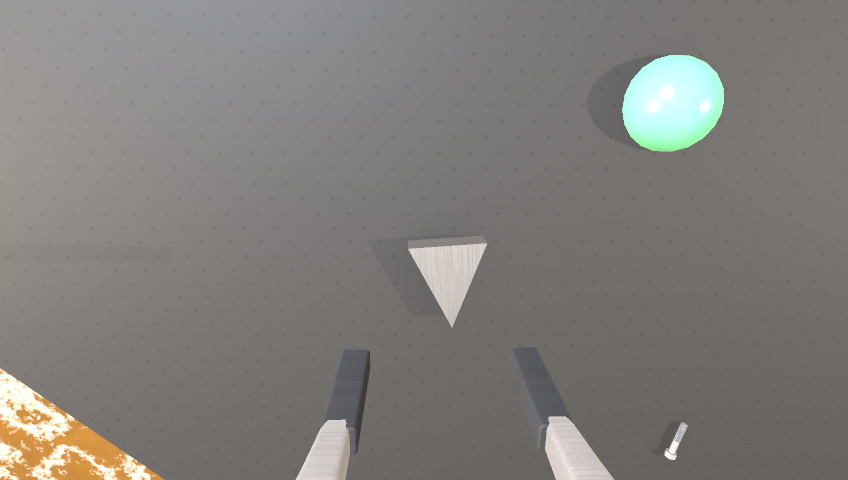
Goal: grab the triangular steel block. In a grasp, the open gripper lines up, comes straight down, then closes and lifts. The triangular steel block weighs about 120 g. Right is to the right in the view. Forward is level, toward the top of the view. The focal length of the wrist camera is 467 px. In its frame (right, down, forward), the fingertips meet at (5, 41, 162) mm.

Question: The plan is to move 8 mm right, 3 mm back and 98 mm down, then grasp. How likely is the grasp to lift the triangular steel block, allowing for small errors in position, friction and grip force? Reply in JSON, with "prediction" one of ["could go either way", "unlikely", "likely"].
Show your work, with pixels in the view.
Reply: Open fingertips: (400, 269) and (487, 268)
Their height above the table: 8 mm
Way in: clear.
The fingers overlap it by 7 mm from their tips.
Width at the pads: 30 mm
Once gripped, the pads press on it about 25° from head-on.
Weight: about 120 g
Center of mass: (448, 269), 1 mm horizontally from the middle of where it's gripped
The pads can hold that.
Answer: {"prediction": "likely"}

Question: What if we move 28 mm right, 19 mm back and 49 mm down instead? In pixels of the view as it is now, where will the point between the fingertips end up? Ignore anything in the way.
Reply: (494, 337)

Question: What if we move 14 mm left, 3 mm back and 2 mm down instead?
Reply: (398, 364)

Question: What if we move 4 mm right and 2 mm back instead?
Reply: (450, 364)

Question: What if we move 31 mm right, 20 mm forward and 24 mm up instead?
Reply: (553, 340)
